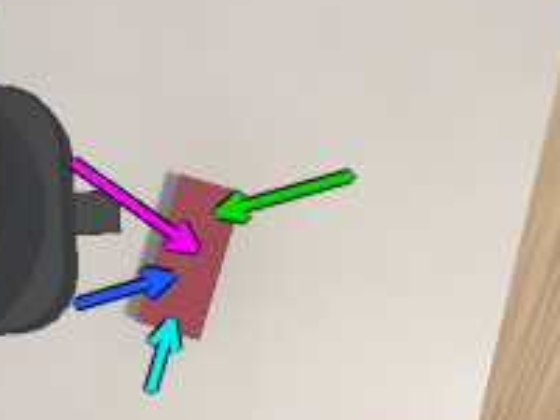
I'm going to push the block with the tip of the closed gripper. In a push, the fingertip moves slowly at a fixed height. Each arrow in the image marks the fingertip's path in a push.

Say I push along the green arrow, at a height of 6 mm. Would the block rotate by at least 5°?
Yes.
